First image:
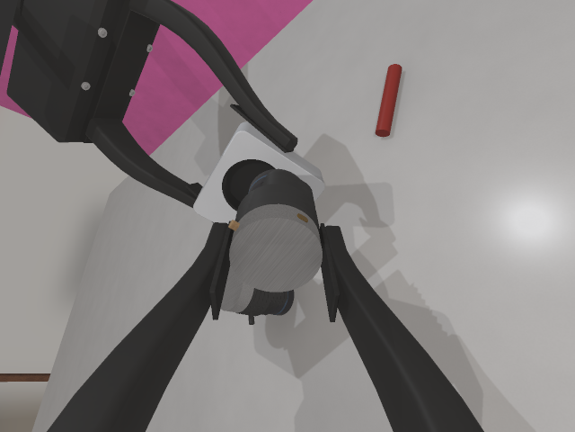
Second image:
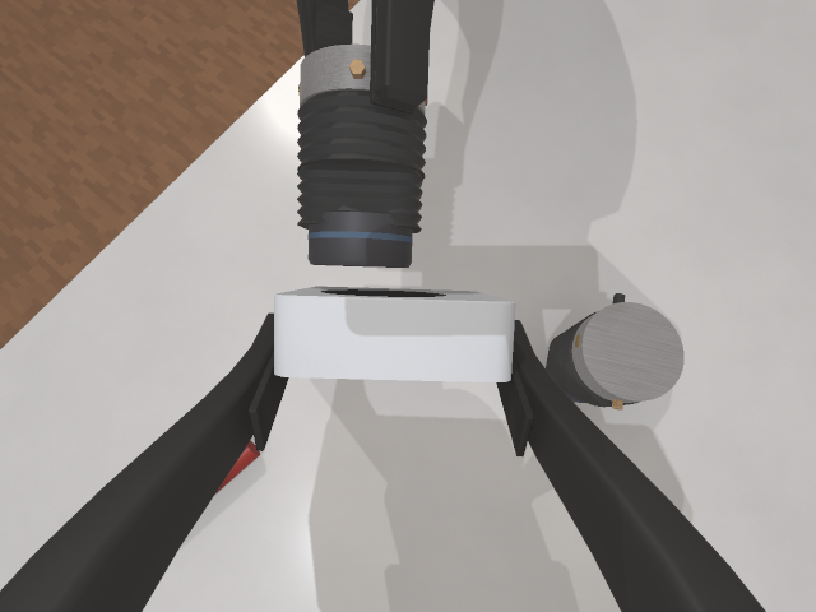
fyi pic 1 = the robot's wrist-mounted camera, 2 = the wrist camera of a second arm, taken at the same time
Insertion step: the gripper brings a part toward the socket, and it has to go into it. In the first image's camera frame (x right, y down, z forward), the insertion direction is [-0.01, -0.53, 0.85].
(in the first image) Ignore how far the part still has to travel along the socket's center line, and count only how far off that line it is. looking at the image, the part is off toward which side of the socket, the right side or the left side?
the right side

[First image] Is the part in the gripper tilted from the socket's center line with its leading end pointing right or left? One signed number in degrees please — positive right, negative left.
0

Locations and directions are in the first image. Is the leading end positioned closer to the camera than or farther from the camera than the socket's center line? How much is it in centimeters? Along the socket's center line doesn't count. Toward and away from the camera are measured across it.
closer, 0.18 cm

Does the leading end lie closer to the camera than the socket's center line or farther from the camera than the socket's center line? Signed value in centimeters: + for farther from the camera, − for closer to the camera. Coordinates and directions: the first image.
-0.18
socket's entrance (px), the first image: [253, 189]
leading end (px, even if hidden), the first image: [277, 195]
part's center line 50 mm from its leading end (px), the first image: [276, 249]
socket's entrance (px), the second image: [383, 292]
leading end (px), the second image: [360, 266]
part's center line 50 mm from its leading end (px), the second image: [363, 96]
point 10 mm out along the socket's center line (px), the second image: [384, 257]
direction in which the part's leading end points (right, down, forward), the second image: [-0.03, 0.99, 0.11]
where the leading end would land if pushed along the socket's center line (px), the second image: [359, 290]
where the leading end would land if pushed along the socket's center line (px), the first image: [277, 189]

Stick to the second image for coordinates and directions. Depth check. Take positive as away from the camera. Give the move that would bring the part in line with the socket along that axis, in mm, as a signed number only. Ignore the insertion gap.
-11.7

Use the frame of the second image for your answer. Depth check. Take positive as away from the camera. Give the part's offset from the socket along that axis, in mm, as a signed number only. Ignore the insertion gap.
+11.7

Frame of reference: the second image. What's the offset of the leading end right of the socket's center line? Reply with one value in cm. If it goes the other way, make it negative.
-0.71

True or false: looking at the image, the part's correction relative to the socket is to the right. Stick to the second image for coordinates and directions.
True
